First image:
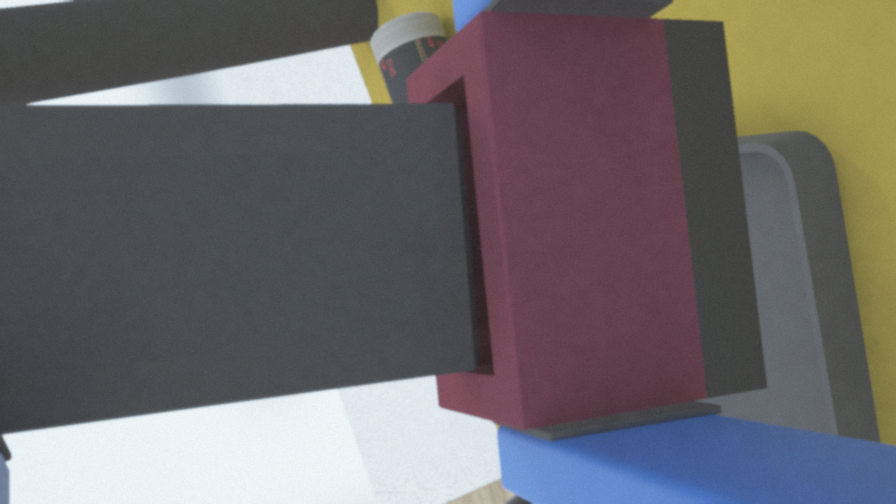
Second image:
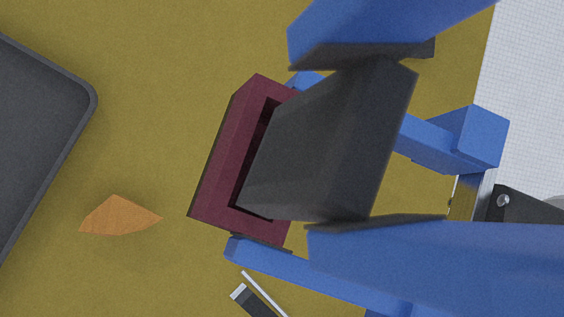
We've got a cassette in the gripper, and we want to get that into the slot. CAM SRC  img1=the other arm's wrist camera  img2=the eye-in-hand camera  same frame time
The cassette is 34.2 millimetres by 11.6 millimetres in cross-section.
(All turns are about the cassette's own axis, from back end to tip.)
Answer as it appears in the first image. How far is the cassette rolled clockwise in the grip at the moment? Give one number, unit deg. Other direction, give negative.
28
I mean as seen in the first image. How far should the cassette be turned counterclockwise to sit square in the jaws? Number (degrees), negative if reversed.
28
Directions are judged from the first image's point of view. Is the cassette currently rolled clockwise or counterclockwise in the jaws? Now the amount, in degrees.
28 deg clockwise
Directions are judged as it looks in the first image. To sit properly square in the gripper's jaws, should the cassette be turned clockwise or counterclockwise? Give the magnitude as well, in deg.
28 deg counterclockwise
